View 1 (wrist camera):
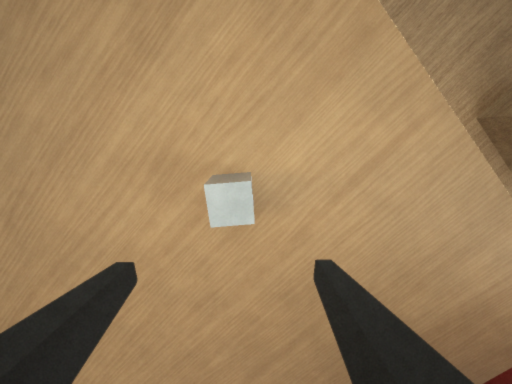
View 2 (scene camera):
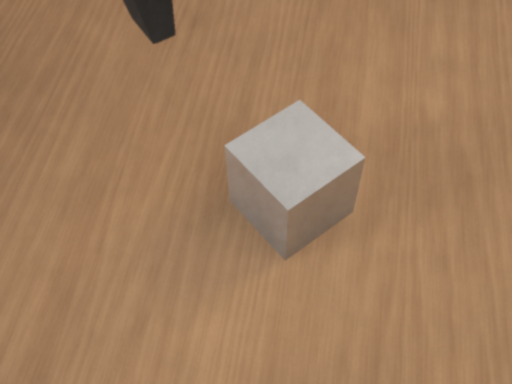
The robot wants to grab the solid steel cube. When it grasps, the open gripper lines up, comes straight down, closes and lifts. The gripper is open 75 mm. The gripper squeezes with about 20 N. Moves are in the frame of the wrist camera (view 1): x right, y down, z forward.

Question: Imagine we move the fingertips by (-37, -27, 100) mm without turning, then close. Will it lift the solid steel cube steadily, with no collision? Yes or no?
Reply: No
